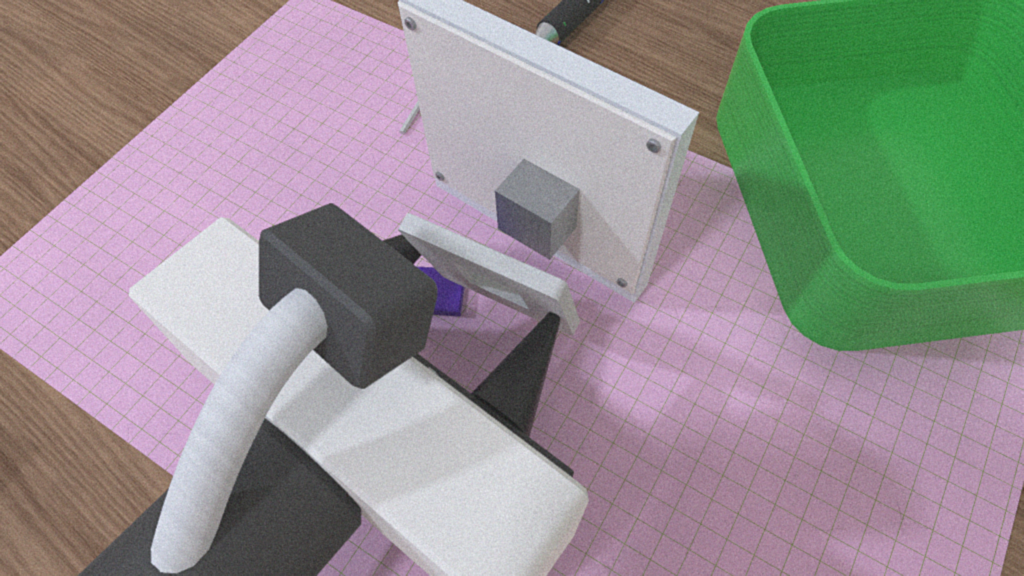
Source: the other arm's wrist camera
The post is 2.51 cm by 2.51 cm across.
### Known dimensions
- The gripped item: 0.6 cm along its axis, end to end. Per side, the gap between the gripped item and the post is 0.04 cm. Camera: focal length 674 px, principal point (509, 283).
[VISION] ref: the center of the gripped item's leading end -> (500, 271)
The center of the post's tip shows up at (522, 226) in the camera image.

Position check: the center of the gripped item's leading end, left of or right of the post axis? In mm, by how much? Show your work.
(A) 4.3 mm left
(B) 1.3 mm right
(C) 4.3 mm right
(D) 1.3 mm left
Leading end at (500, 271), post at (522, 226)
Gap along the axis ≈ 21.1 mm
Pushed straight on, it lands at (533, 231)
Its miss has a component of 11.4 px right
Scale that way ≈ 2.68 px/mm
Offset = 11.4 / 2.68 = 4.3 mm
Answer: C

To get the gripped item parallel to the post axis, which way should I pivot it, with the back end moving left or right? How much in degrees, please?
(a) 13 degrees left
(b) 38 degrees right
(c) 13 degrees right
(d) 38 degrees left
a

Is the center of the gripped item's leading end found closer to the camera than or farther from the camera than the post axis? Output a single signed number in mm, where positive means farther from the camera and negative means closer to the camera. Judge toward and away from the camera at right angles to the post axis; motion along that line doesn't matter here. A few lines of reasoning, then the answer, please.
Leading end at (500, 271), post at (522, 226)
Gap along the axis ≈ 21.1 mm
Pushed straight on, it lands at (533, 231)
Its miss has a component of 3.5 px closer to the camera
Scale that way ≈ 1.21 px/mm
Offset = 3.5 / 1.21 = 2.9 mm
Answer: -2.9

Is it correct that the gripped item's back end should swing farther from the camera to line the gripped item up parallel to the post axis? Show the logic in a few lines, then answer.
Leading end at (500, 271)
10 mm back along its center line: (487, 295)
If it were straight, that would be at (483, 291)
The difference has a component of 2.0 px farther from the camera
At about 0.98 px/mm, that's 2.0 / 0.98 = 2.0 mm
Its back end leans asin(2.0 / 10) = 12° that way, so its leading end points closer to the camera
Answer: no

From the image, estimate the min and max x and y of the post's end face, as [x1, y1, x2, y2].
[494, 190, 551, 260]

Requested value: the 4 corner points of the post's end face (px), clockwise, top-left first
(494, 190), (551, 223), (549, 260), (497, 229)

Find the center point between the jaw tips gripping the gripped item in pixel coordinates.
(490, 273)

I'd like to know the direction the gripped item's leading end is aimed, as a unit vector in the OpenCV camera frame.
[0.44, -0.88, 0.17]

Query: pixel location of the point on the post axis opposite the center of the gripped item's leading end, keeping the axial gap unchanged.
(489, 265)
